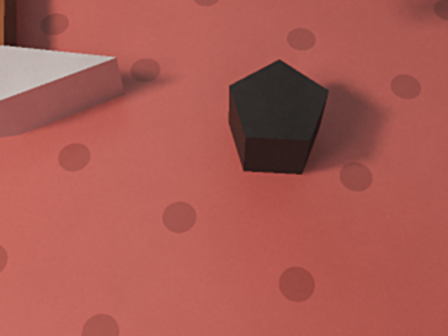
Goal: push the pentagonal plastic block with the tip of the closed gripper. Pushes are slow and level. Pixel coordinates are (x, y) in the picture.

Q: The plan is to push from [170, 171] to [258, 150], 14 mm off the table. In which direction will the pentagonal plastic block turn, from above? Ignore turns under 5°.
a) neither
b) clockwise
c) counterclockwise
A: c
